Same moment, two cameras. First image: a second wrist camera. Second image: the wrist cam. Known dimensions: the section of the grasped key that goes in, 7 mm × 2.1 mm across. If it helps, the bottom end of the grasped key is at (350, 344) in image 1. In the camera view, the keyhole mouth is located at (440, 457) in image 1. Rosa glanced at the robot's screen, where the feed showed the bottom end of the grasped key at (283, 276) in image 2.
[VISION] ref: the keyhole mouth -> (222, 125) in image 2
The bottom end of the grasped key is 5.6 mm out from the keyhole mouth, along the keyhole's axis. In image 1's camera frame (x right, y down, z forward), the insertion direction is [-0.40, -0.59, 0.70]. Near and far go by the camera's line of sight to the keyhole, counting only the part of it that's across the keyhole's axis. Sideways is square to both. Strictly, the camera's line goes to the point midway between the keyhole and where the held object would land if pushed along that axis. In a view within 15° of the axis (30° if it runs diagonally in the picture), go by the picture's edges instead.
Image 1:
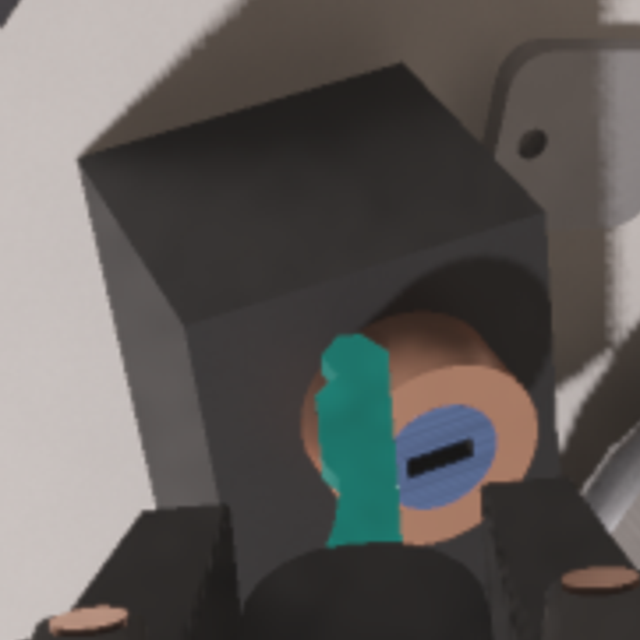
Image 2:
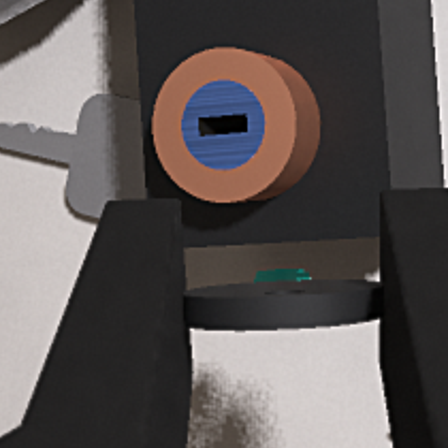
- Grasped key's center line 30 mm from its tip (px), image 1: (361, 557)
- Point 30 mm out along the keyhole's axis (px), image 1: (571, 634)
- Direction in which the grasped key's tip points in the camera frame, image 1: [-0.05, -0.68, 0.73]
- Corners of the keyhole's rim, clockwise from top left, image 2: (198, 117), (246, 113), (248, 132), (199, 136)
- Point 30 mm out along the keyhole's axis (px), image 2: (121, 116)
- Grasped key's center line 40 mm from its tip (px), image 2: (284, 303)
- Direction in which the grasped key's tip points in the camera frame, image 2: [-0.07, 0.05, 1.00]
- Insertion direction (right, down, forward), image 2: [0.28, 0.01, 0.96]
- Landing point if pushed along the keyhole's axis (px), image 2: (297, 272)
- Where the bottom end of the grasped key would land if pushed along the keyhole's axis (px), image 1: (327, 314)
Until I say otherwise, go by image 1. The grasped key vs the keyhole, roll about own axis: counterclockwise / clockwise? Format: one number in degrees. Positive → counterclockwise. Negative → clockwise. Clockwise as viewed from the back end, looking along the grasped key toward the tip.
-1.7
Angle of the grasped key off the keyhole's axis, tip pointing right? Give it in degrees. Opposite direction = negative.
18.9
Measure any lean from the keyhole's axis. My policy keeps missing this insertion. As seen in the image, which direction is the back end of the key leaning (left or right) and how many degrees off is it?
Left, 18.9 degrees
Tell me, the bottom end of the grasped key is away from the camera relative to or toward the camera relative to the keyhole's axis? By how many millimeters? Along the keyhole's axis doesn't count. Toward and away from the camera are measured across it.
Toward, 23.7 mm
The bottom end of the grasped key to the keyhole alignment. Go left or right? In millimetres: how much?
Right, 0.4 mm
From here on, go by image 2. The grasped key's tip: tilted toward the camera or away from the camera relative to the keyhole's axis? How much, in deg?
Away, 20.5°
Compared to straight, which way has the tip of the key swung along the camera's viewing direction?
Away from the camera
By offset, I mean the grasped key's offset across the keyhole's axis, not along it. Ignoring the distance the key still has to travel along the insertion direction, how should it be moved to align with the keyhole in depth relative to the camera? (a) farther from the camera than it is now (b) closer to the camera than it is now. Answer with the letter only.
a
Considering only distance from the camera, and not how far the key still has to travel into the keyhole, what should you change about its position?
Move it farther from the camera
